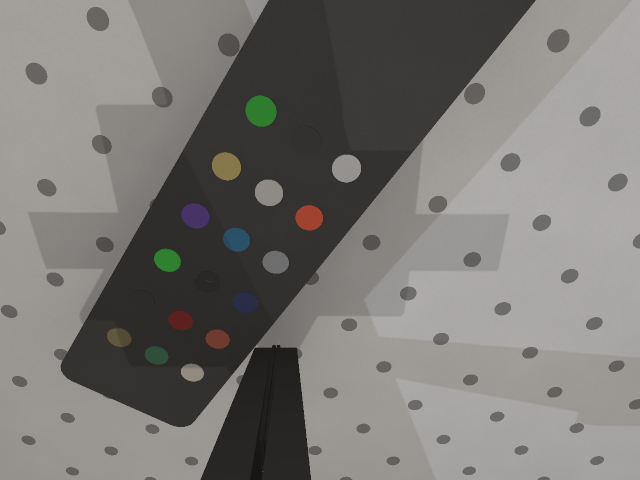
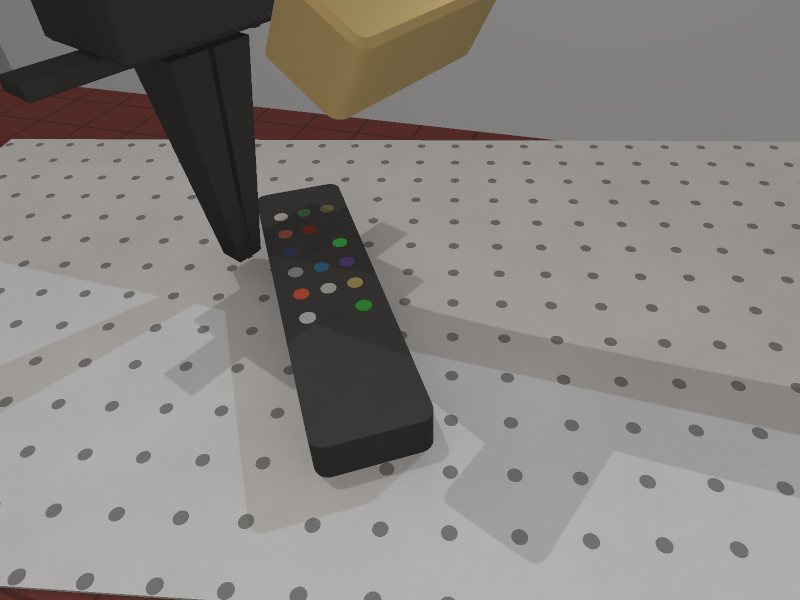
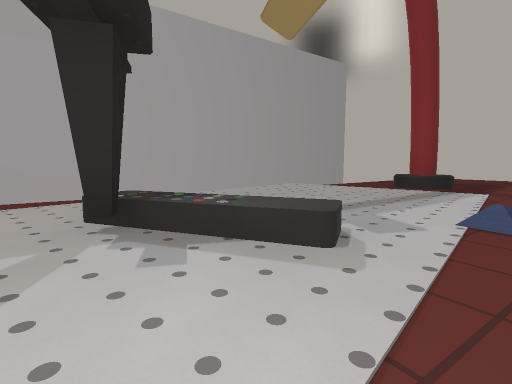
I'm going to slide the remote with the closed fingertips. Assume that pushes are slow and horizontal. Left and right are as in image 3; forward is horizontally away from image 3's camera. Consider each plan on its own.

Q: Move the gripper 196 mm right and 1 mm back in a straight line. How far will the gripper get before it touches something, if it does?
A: About 6 mm

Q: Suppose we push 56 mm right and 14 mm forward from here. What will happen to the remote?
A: It slides, and turns clockwise by about 15° (seen from above).

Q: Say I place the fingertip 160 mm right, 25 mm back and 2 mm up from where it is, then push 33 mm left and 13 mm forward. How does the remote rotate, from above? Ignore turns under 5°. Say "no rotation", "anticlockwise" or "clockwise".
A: no rotation

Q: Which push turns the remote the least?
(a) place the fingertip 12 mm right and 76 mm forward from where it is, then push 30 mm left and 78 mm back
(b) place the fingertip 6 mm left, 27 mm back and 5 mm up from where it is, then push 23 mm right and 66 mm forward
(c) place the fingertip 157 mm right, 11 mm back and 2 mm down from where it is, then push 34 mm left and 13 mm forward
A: (c)

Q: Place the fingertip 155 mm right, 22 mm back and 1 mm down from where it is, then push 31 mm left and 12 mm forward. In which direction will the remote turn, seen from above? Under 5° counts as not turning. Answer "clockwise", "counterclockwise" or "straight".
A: straight

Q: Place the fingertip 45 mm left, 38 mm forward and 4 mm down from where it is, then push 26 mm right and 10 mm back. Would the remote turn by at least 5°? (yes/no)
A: no
